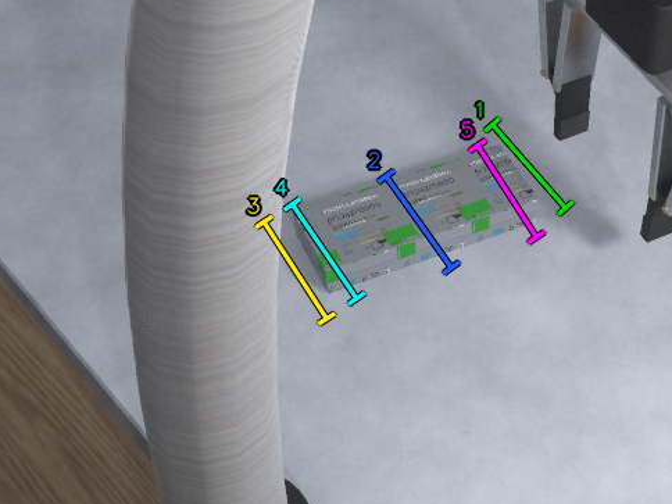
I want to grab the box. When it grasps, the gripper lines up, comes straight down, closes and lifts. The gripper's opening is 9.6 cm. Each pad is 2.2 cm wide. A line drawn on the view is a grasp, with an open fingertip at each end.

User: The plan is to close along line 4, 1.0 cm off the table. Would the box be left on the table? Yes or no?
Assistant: No
